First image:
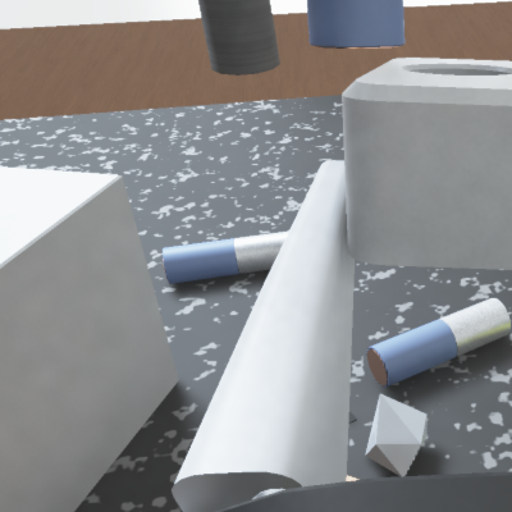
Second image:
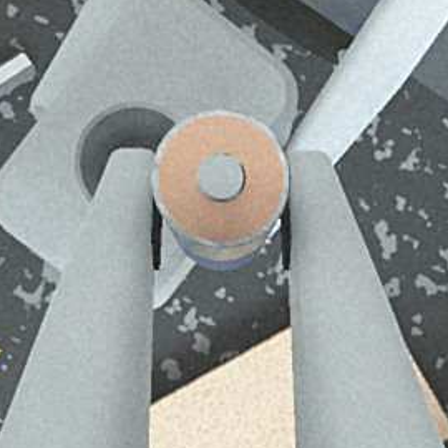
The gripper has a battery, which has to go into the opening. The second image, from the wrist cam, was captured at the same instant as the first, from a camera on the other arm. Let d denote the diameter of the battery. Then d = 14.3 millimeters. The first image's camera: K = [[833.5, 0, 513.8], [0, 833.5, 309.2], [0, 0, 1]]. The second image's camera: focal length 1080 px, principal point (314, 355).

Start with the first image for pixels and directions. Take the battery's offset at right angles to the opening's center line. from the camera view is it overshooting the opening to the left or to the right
to the left
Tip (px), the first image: (357, 46)
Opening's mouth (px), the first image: (460, 69)
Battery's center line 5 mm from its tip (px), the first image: (355, 11)
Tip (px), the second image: (221, 222)
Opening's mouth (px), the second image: (136, 162)
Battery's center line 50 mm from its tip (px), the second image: (221, 178)
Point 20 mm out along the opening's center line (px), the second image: (122, 137)
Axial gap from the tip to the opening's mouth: 3 mm
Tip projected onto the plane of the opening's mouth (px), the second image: (221, 224)
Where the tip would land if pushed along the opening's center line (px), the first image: (358, 65)
